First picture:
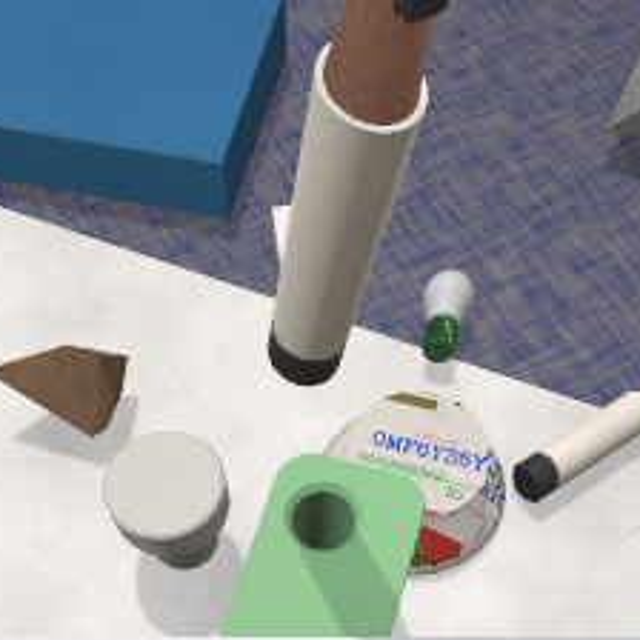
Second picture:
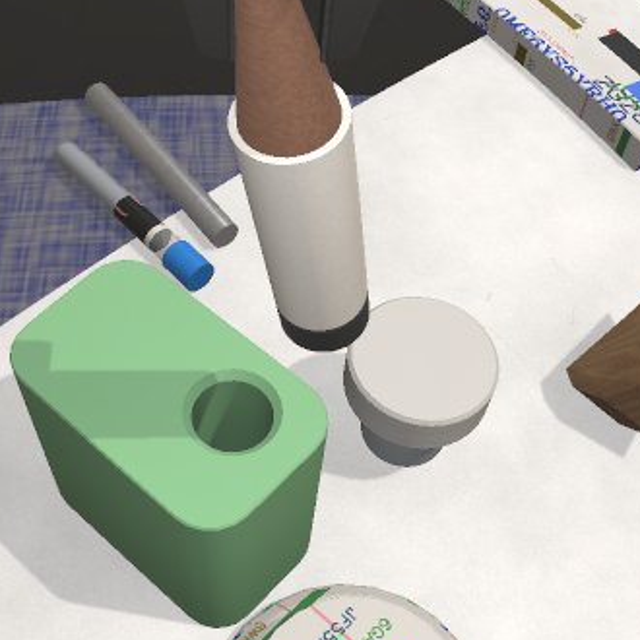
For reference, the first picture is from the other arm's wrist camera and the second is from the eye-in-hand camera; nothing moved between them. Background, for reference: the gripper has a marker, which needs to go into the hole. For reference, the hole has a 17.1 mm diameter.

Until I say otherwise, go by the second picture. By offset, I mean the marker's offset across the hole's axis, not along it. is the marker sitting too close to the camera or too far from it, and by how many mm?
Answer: too close to the camera, 1.9 mm
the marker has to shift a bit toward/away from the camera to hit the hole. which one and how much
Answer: away, 1.9 mm
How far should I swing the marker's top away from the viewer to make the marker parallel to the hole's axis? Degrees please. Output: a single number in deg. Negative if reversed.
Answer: 8
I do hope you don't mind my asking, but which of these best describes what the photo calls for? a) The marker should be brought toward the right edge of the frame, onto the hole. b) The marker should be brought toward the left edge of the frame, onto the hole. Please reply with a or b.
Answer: b
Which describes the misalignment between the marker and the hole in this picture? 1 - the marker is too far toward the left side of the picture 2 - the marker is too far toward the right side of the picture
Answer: 2
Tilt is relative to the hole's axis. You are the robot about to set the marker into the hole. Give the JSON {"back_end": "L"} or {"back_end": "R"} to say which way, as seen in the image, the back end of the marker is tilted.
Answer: {"back_end": "L"}
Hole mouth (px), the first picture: (323, 517)
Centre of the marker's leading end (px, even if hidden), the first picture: (303, 356)
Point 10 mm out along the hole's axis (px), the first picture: (324, 495)
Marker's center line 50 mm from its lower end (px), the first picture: (365, 107)
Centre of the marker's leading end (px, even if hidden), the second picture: (324, 314)
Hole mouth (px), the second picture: (232, 411)
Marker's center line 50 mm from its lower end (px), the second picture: (291, 130)
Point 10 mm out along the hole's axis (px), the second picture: (231, 385)
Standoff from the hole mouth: 37.9 mm
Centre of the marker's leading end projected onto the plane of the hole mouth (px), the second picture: (311, 423)
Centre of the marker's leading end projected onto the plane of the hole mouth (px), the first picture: (305, 464)
